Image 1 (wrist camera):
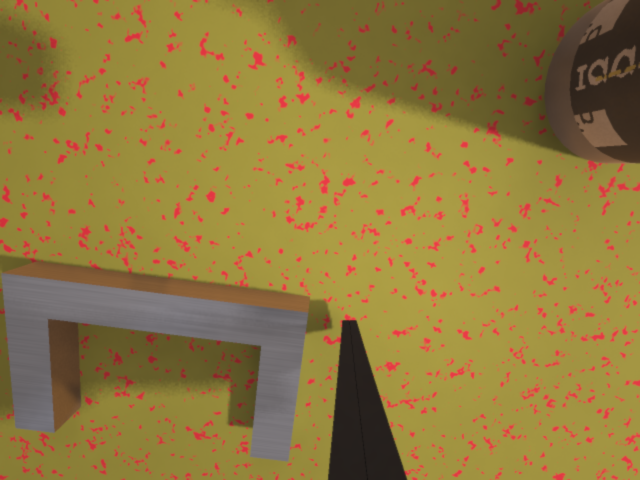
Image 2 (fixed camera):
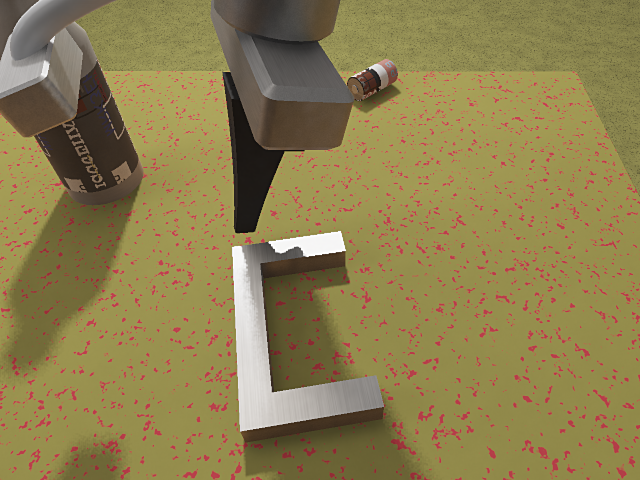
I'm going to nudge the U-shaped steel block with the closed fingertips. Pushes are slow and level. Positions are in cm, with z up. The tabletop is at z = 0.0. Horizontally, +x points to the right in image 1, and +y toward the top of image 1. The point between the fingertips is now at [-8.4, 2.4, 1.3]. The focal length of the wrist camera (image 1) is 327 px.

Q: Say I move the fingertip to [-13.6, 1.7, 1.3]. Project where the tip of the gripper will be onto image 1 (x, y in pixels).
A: [238, 342]

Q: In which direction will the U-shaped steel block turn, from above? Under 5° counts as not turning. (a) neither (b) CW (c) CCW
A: a

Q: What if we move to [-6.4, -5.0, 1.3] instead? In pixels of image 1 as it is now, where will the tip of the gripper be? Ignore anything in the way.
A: [383, 461]

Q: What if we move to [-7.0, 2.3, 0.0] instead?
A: [374, 320]
